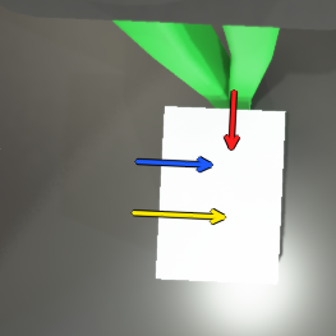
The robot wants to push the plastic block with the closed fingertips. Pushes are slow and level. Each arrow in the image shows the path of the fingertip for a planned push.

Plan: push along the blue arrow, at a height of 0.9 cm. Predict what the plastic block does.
It slides, and turns clockwise by about 20° (seen from above).
